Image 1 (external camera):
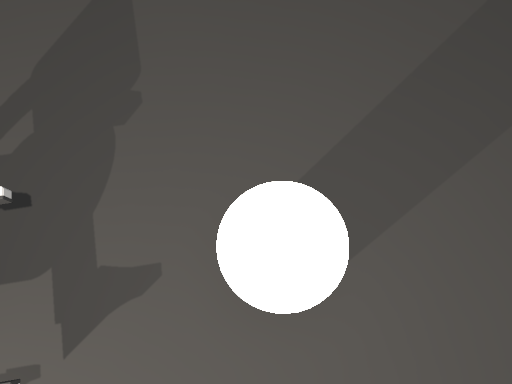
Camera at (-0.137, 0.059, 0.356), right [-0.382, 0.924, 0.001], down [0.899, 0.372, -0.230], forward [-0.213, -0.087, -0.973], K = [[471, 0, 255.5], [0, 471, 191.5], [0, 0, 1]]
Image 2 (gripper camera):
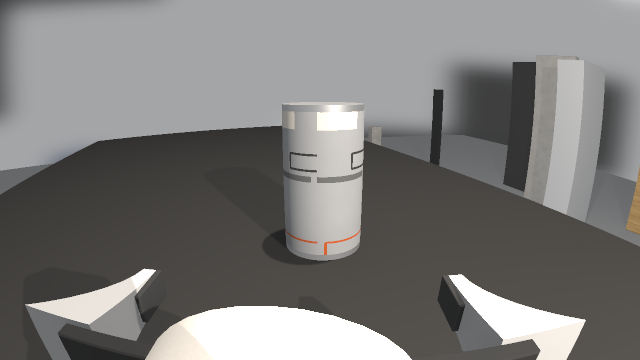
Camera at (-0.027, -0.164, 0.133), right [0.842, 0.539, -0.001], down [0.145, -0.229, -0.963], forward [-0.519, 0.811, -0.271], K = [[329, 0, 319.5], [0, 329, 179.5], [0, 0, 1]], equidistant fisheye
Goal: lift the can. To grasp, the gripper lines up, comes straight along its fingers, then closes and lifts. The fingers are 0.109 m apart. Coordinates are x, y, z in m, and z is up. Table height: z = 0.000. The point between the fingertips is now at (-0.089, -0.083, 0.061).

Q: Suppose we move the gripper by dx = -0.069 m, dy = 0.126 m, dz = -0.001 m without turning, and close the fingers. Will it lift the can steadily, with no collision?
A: No.

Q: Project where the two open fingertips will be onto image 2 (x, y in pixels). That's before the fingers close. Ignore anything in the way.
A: (253, 184) and (391, 184)

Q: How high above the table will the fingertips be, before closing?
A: 0.060 m

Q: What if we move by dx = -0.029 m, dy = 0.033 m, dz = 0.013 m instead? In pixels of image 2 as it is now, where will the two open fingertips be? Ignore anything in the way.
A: (184, 213) and (401, 216)

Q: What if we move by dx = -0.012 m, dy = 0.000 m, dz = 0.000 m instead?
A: (150, 271) and (409, 280)

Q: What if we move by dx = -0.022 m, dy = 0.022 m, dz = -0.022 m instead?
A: (185, 285) and (400, 290)

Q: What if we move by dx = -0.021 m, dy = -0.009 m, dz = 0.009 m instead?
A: (120, 255) and (383, 266)

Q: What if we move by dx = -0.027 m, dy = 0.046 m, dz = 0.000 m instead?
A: (207, 229) and (410, 231)

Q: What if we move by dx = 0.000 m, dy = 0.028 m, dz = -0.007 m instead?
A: (217, 270) and (451, 270)

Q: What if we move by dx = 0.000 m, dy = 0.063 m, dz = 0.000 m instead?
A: (265, 231) and (465, 229)

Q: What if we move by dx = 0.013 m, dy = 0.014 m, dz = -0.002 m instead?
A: (211, 284) and (475, 282)
